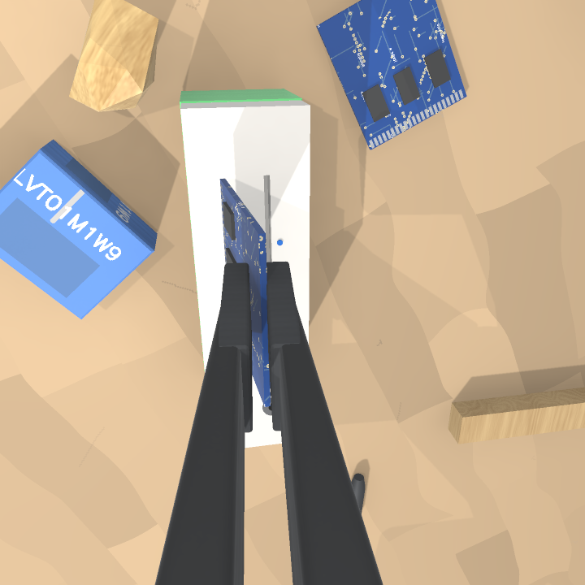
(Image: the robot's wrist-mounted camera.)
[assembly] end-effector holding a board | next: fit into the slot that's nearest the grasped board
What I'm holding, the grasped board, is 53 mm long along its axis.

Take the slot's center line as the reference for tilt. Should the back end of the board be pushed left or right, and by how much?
Left, 6.0°
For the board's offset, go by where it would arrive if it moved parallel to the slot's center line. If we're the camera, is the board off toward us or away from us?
toward us
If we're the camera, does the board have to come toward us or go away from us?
away from us
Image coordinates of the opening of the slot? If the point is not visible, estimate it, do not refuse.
(268, 243)
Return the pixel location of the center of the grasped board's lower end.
(226, 249)
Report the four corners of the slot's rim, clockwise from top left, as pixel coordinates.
(263, 175), (269, 175), (273, 303), (267, 304)
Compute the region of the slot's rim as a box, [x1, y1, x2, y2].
[263, 175, 273, 304]
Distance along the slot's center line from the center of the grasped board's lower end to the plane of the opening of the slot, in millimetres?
7.9 mm
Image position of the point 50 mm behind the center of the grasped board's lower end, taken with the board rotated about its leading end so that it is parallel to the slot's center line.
(239, 324)
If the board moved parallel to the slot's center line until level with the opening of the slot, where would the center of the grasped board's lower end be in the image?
(225, 241)
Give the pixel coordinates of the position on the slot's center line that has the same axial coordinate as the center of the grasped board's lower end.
(271, 251)
